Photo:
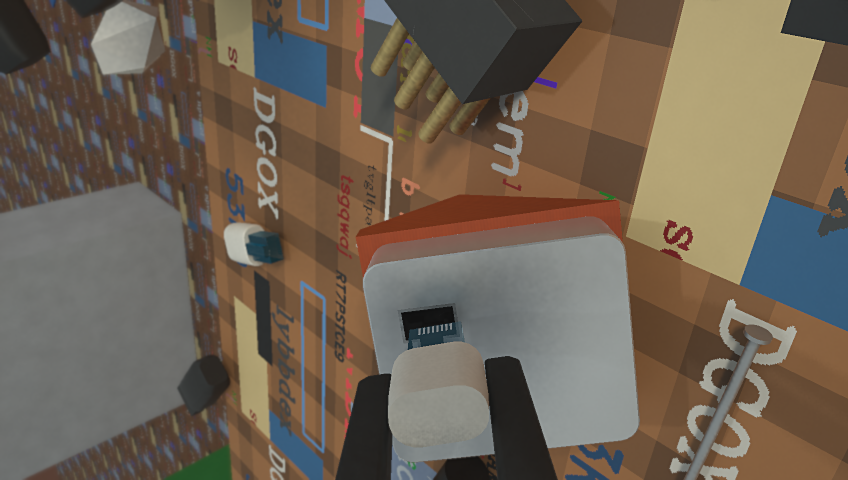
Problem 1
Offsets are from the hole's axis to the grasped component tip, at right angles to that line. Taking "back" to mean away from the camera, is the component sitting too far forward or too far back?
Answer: too far back

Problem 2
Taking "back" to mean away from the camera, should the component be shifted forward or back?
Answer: forward

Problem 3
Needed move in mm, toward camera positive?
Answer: 0.7 mm

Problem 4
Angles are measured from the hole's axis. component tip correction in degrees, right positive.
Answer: 2

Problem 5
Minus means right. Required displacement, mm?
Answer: 2.4 mm

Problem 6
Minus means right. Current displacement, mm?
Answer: -2.4 mm
